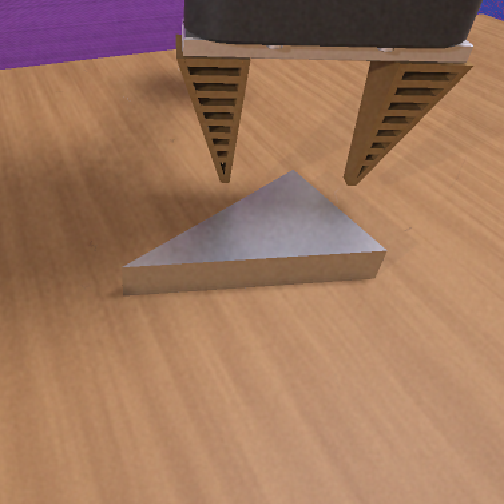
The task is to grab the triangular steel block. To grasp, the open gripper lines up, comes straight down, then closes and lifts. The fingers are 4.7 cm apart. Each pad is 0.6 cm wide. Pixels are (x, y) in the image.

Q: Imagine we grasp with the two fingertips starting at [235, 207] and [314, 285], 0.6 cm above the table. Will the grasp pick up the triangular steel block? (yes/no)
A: yes
